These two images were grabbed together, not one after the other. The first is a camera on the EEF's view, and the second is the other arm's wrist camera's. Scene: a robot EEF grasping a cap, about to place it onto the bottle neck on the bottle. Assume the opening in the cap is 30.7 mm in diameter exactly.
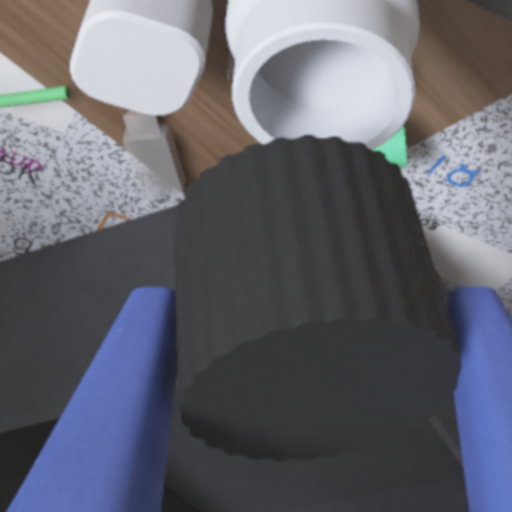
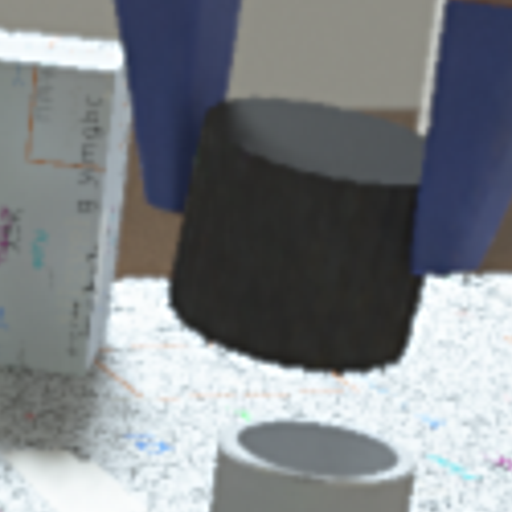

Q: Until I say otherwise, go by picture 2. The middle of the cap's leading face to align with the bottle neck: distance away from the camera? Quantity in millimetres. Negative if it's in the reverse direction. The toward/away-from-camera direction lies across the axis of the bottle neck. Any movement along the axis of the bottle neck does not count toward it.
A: 3.5
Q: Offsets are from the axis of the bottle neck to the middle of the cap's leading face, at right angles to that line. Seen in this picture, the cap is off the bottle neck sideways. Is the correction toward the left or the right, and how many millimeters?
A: Toward the right, 7.1 mm
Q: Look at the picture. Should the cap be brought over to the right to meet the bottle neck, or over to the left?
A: right
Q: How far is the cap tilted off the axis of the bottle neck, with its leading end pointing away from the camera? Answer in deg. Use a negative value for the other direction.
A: 6
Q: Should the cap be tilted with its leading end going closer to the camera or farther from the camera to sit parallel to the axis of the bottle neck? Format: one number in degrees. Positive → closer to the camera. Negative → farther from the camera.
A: 6
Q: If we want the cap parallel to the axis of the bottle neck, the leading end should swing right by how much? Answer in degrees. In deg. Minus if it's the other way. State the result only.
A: 6
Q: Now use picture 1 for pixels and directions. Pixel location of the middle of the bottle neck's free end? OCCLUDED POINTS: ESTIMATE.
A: [323, 99]
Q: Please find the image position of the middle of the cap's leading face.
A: [294, 218]
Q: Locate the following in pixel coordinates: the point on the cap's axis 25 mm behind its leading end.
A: [319, 370]
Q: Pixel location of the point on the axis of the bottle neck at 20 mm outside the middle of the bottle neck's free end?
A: [325, 189]
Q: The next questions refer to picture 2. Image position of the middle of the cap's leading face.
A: [285, 321]
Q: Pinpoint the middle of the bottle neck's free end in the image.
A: [317, 447]
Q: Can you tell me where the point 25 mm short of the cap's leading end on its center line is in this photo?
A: [324, 162]
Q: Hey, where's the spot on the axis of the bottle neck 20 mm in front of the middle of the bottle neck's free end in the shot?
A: [334, 321]
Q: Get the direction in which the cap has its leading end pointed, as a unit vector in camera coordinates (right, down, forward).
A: [-0.15, 0.90, 0.41]
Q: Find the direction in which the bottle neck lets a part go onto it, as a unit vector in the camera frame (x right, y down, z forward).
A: [-0.08, 0.95, 0.29]
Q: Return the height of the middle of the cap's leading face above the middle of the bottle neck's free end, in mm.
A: 19.9 mm
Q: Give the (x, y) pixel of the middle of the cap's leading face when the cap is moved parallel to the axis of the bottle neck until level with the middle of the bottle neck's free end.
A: [269, 448]
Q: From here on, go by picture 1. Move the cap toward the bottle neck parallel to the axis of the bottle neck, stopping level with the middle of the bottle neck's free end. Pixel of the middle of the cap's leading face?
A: [296, 128]
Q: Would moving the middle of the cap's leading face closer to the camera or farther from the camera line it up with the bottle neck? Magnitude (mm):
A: Closer, 6.5 mm
